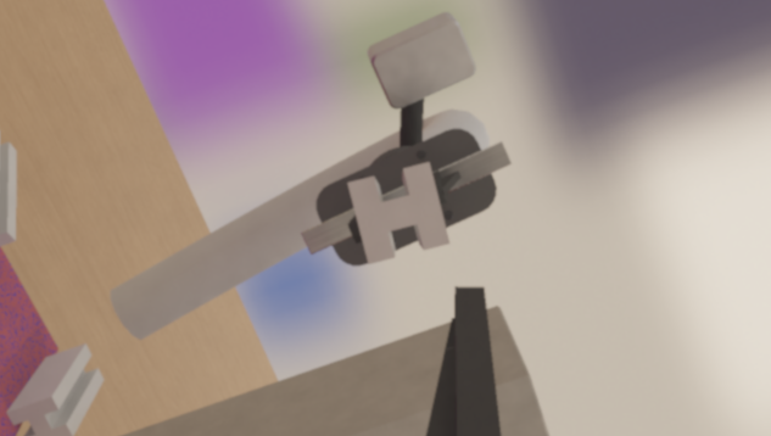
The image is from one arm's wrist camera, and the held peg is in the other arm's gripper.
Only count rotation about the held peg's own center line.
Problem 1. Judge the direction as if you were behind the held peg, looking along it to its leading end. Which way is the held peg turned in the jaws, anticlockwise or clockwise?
Anticlockwise

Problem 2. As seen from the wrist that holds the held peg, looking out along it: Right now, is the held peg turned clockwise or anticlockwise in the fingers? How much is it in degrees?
Anticlockwise, 10°

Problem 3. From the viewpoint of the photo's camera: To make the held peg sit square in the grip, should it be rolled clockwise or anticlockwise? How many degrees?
Anticlockwise, 10°
